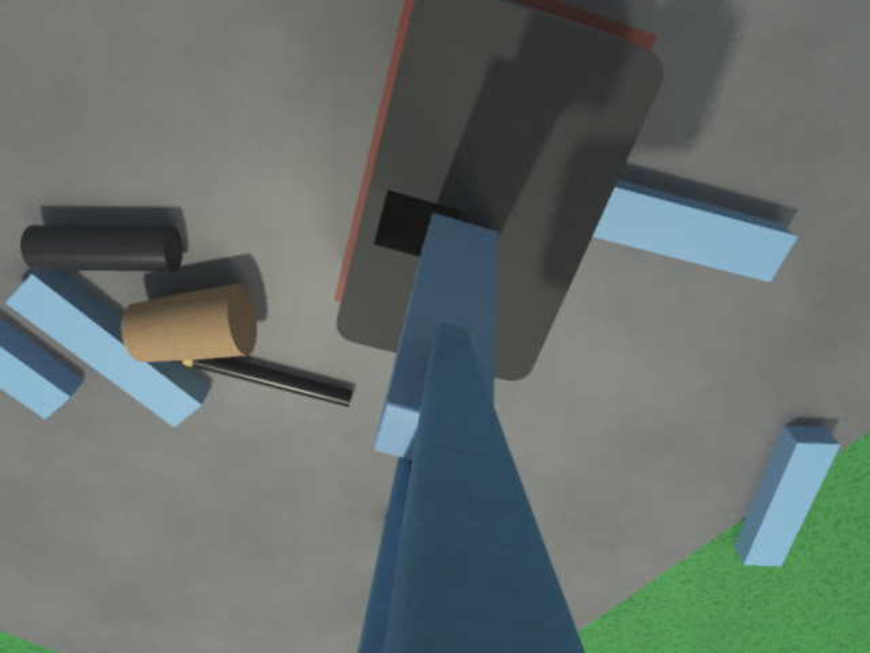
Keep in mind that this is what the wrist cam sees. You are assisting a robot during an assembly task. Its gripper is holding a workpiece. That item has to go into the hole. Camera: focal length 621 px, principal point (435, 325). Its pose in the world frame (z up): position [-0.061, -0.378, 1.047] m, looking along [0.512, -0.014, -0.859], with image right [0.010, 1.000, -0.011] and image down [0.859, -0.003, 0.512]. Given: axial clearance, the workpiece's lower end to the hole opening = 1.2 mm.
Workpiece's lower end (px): (459, 240)
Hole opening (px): (421, 229)
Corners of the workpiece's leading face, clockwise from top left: (432, 212), (498, 231), (485, 267), (422, 249)
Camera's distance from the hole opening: 18.0 cm
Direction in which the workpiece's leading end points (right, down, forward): [0.09, -0.55, 0.83]
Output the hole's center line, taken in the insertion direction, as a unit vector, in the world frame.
[0.00, 0.00, -1.00]
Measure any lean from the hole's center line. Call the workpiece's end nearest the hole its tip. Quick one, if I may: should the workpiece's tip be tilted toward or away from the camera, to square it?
Away
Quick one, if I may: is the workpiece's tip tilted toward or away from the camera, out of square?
Toward
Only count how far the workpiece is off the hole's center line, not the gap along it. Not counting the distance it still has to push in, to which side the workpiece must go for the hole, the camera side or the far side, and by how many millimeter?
To the camera side, 3.0 mm.
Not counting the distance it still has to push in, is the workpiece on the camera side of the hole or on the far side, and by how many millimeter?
On the far side, 3.0 mm.
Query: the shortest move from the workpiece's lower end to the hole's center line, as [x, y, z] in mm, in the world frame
[-3.1, -11.0, 0.0]
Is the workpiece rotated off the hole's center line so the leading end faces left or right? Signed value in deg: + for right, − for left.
5
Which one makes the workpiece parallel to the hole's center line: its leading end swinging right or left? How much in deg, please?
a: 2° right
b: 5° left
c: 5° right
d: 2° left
b
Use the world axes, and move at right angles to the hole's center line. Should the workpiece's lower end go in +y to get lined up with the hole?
No
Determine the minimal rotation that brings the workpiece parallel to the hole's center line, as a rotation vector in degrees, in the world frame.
[-5, -3, 0]
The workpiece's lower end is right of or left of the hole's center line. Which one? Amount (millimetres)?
Right, 11.0 mm
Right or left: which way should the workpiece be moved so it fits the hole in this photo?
left
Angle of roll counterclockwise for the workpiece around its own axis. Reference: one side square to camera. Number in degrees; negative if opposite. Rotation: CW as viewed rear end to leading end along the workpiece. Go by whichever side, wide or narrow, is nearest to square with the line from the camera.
-9
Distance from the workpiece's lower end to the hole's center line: 11.4 mm
